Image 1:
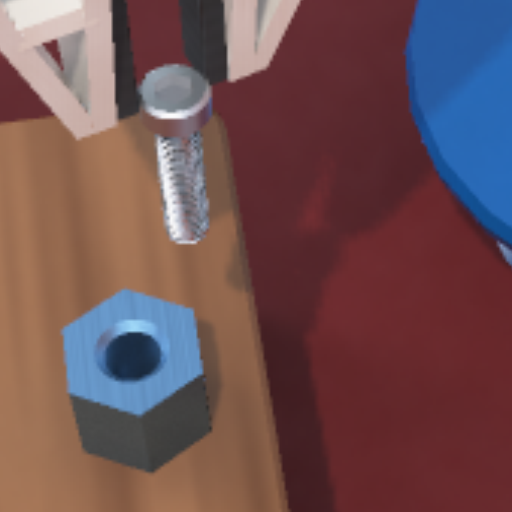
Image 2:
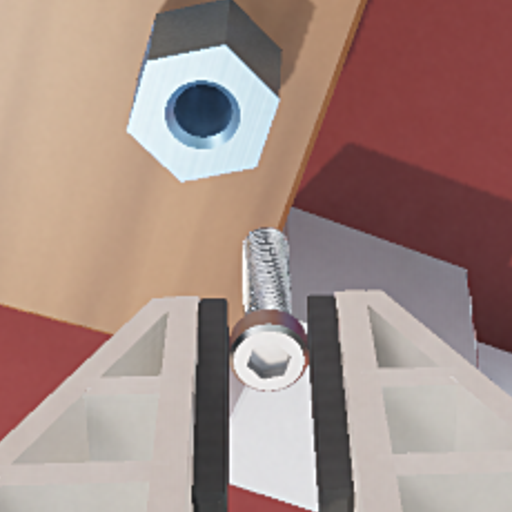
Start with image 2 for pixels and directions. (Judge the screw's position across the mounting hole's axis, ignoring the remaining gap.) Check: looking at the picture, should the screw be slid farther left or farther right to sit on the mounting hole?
Farther left

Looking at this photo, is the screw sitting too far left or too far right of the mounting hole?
It's sitting too far right.

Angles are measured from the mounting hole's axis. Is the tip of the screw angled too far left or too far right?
Too far left

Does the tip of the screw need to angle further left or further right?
Further right

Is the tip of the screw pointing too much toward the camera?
No

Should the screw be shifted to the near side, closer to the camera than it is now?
Yes

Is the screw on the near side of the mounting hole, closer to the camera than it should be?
No
